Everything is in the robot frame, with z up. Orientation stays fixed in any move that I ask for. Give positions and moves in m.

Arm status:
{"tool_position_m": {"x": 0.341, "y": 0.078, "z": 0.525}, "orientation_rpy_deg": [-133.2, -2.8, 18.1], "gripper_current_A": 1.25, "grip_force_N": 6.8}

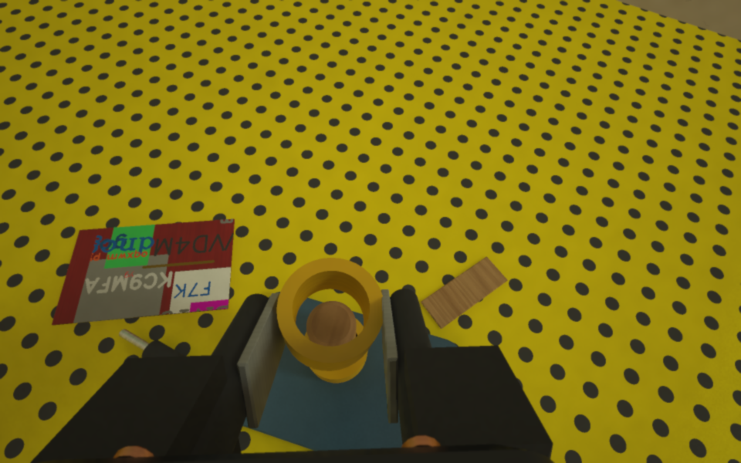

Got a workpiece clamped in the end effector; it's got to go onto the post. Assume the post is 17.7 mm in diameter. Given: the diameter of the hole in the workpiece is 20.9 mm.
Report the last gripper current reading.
1.25 A

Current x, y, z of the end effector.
{"x": 0.341, "y": 0.078, "z": 0.525}

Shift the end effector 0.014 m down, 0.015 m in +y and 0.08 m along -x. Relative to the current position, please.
{"x": -0.080, "y": 0.015, "z": -0.014}
